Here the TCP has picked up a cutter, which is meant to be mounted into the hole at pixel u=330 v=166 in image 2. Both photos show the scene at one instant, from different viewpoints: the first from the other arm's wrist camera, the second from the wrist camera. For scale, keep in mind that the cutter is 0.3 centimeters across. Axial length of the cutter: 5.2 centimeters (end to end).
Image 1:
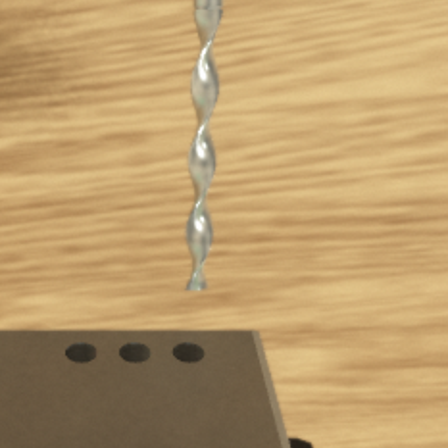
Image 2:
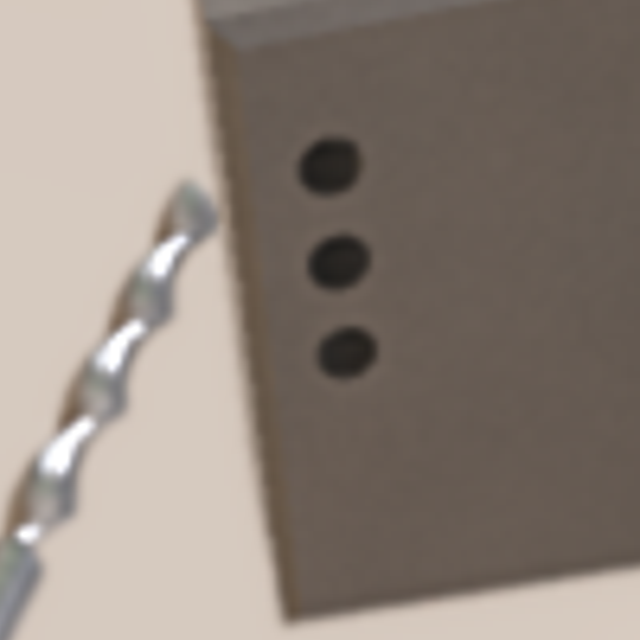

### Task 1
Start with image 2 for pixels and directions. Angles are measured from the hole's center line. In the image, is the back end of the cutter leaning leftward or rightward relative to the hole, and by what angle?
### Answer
Leftward, 21.3°
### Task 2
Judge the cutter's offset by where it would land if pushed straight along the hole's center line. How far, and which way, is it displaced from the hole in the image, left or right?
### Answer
7 mm left
